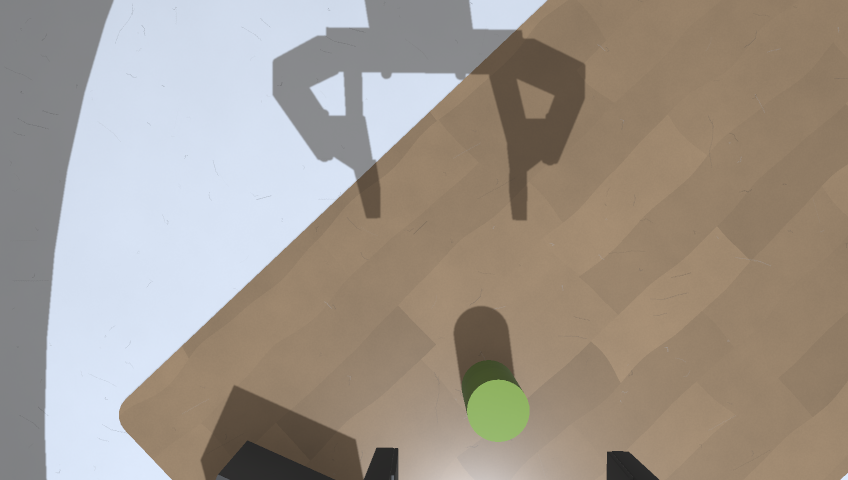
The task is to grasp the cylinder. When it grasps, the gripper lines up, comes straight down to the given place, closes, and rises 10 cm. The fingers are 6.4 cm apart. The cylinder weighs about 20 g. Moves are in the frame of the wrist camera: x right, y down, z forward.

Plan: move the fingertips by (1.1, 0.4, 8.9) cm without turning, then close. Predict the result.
It's held firmly, and lifts cleanly.

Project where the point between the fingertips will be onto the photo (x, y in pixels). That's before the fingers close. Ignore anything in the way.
(495, 395)

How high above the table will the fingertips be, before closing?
1.8 cm

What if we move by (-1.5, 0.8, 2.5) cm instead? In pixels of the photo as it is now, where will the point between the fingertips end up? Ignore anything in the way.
(449, 462)

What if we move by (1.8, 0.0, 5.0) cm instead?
(527, 416)
